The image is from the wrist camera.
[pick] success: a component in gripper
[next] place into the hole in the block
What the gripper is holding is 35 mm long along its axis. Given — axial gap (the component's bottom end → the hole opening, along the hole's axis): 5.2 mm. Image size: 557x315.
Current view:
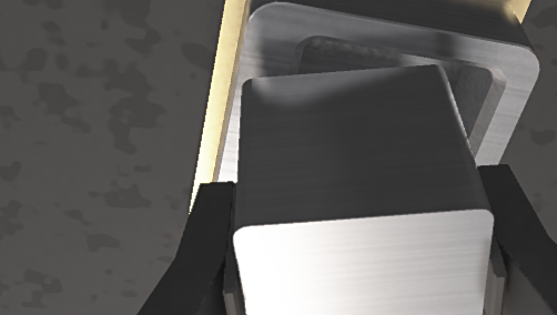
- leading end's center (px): (346, 148)
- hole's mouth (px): (379, 137)
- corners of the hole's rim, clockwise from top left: (306, 42), (499, 75), (440, 217), (269, 193)
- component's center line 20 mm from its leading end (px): (356, 227)
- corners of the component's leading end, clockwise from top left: (239, 79), (446, 63), (438, 208), (260, 222)
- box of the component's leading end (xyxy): [239, 63, 446, 222]
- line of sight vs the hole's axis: 39°
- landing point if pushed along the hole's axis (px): (344, 132)
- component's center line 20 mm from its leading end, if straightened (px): (354, 223)
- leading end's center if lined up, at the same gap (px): (381, 154)

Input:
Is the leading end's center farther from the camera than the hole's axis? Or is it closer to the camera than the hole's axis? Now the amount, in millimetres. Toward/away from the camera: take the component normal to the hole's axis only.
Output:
2.5 mm closer

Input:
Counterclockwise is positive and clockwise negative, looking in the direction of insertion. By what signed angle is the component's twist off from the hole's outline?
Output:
+16°

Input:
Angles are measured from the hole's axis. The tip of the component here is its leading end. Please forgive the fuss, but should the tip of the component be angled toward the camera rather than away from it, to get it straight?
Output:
No

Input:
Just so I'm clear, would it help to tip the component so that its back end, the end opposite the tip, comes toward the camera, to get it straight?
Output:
Yes

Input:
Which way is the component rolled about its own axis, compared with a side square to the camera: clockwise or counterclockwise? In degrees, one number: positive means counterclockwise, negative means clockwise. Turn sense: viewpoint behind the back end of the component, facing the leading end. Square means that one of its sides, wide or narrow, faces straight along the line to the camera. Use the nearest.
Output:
-4
